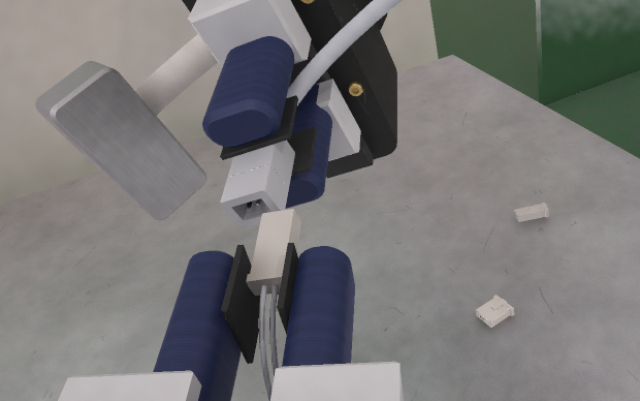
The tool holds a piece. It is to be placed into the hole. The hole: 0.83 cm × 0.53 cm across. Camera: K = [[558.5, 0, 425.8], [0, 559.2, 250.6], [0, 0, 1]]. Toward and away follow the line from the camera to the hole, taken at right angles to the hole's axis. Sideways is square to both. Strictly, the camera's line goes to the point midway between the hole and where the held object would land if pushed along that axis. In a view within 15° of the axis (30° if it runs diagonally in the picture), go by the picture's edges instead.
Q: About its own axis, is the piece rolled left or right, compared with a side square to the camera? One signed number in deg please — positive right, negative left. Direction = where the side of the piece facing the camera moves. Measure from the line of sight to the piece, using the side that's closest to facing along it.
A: -28.3

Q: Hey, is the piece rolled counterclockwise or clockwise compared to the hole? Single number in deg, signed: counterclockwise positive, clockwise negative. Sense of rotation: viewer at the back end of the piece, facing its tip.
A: -8.3

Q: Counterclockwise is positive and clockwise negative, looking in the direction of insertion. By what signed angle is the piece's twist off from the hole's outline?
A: -8.3°

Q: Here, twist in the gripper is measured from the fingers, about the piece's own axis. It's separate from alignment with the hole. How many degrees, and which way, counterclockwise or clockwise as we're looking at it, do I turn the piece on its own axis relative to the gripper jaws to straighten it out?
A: 9.8 degrees clockwise

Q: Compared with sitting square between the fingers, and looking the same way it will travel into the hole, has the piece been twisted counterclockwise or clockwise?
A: counterclockwise
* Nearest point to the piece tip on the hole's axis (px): (250,216)
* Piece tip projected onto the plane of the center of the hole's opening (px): (283,210)
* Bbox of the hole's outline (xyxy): [231, 198, 272, 221]

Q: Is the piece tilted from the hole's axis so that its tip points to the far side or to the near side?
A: Near side

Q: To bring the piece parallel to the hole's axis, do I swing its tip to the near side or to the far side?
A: Far side
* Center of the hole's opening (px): (252,210)
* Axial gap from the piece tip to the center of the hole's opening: 0.0022 m
